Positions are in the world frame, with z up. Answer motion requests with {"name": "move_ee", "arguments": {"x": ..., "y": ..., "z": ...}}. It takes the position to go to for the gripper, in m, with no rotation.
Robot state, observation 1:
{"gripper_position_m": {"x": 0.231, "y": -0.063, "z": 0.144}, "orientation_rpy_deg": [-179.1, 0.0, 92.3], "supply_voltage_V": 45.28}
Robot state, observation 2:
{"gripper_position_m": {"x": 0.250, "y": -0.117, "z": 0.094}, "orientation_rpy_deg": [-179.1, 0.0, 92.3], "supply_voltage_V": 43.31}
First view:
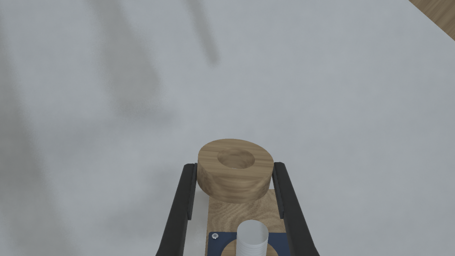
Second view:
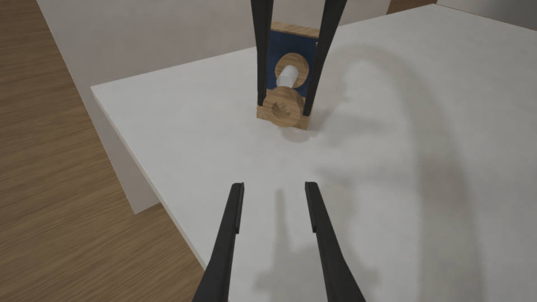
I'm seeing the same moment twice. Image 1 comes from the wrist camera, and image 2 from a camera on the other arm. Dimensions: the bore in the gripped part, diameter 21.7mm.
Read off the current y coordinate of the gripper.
-0.117 m

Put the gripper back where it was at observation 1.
{"name": "move_ee", "arguments": {"x": 0.231, "y": -0.063, "z": 0.144}}
